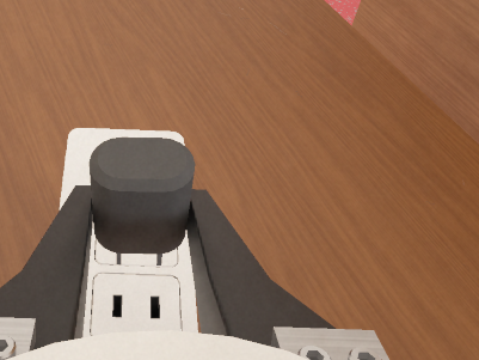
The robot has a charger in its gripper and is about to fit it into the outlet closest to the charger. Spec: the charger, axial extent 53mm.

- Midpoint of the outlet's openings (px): [136, 306]
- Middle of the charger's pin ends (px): [138, 256]
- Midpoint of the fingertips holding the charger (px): [139, 202]
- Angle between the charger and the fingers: 63 deg
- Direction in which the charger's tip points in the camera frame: [0.01, 0.69, 0.72]
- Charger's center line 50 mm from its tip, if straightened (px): [149, 154]
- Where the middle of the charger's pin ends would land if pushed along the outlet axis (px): [135, 289]

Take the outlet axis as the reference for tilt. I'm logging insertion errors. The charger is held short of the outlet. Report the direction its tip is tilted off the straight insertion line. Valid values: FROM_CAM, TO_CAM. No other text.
FROM_CAM

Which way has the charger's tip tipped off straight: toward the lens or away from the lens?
Away from the lens, by 4°.

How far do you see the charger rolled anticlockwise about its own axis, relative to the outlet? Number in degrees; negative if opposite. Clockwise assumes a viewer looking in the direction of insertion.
0

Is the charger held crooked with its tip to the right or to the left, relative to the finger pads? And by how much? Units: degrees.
Right, 2 deg

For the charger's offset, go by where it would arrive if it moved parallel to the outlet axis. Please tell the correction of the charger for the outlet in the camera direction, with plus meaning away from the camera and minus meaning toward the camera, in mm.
-6 mm

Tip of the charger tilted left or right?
Right

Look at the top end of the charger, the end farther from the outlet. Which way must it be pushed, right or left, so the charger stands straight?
Right
